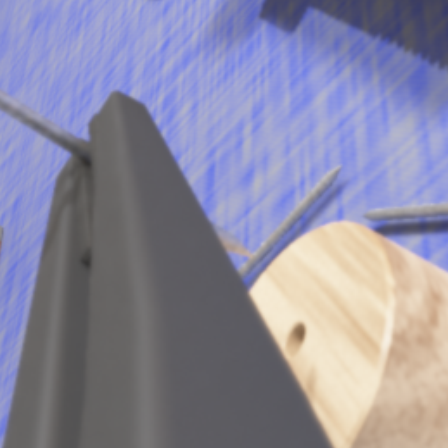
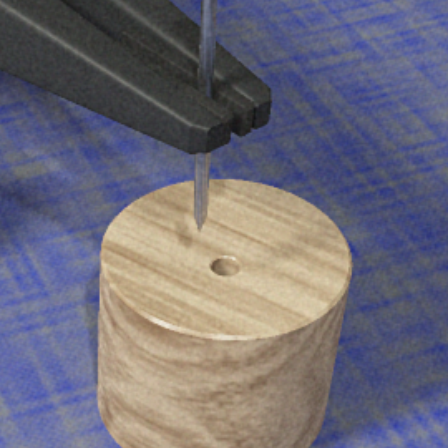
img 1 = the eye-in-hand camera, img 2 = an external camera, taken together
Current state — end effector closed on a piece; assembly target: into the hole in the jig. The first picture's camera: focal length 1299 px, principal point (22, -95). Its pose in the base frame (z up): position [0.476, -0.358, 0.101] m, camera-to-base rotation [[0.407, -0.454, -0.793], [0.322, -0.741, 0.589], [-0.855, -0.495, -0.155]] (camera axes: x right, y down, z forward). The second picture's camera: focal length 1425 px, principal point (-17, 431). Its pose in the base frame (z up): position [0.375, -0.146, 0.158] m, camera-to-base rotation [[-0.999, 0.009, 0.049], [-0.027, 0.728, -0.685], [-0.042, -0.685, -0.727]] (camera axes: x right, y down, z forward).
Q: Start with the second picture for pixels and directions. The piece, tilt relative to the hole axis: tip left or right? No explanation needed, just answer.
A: right
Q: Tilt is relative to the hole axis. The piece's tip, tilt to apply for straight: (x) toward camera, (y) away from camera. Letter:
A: x
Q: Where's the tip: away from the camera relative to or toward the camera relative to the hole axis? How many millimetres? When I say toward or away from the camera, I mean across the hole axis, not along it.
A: 4.9 mm toward
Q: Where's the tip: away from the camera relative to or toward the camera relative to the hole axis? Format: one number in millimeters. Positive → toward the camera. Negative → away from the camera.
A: 4.9
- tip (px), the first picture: (252, 256)
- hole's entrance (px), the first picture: (293, 340)
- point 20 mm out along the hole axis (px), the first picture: (142, 259)
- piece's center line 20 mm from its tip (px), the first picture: (103, 164)
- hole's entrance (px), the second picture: (225, 265)
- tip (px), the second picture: (199, 230)
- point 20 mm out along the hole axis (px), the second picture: (238, 146)
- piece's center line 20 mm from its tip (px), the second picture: (204, 105)
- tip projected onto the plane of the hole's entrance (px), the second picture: (194, 286)
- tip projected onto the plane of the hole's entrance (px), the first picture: (325, 296)
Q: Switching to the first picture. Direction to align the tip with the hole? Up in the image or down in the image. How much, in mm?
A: 5.9 mm down
